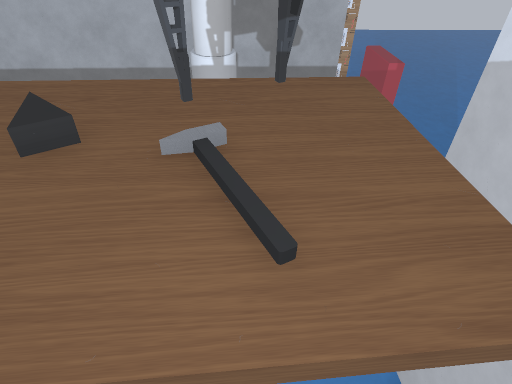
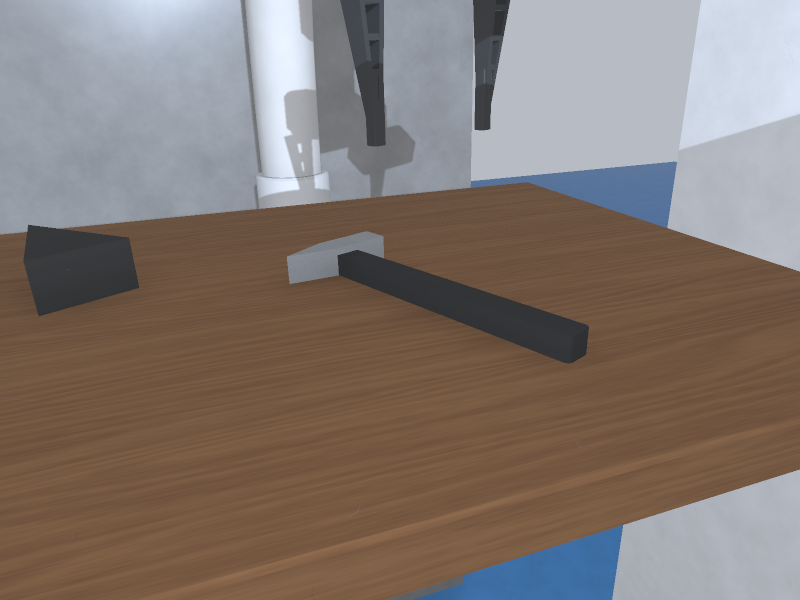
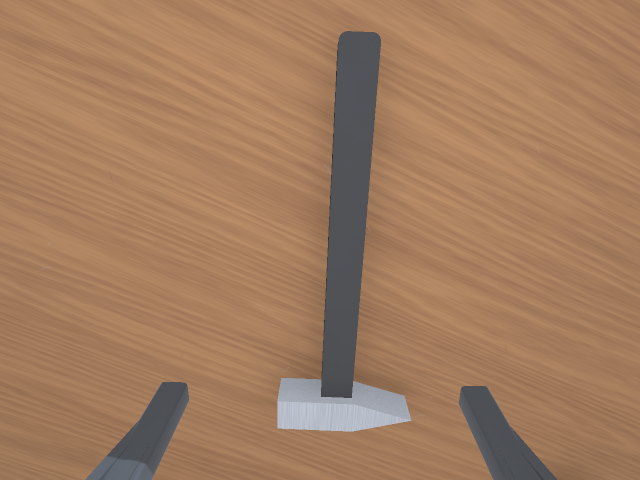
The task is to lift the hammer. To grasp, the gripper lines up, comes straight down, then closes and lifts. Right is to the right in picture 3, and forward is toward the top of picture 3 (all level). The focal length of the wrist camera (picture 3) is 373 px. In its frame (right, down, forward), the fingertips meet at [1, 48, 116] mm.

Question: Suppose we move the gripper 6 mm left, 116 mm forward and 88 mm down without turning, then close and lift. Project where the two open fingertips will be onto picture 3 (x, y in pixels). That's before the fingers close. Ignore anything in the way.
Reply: [214, 29] and [408, 30]

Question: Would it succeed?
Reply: No.
